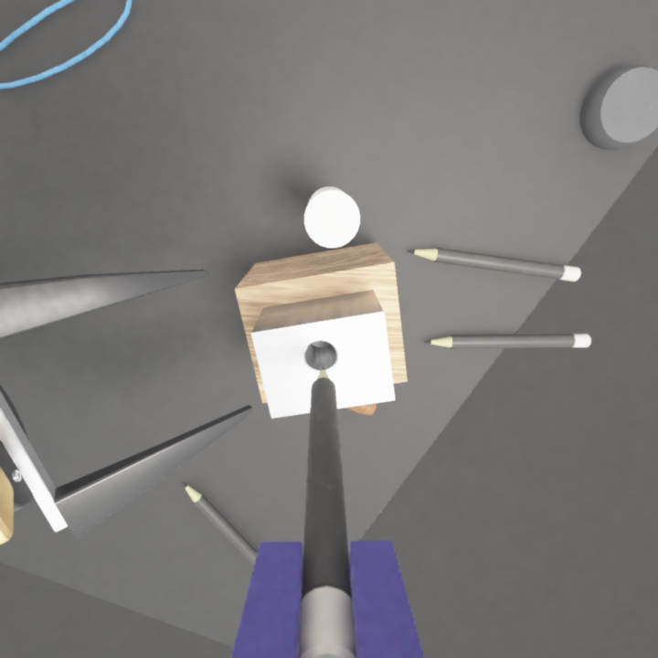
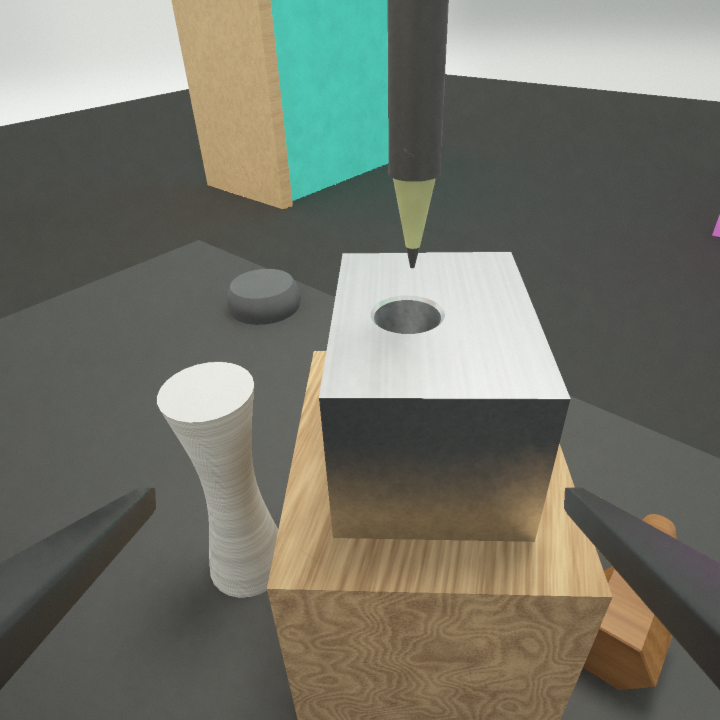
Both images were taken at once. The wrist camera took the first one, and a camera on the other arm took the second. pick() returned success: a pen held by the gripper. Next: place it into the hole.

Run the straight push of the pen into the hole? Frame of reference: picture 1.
Yes. It's lined up and straight, so guide it straight in.
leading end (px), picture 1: (323,368)
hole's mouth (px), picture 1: (320,356)
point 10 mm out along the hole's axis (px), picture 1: (320,364)
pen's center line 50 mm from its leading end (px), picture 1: (324,424)
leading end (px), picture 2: (412,267)
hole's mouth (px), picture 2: (407,313)
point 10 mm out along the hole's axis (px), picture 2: (408,276)
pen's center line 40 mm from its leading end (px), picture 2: (416,75)
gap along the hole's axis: 11.9 mm
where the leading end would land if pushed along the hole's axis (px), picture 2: (411,311)
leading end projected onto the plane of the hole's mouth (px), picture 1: (323,358)
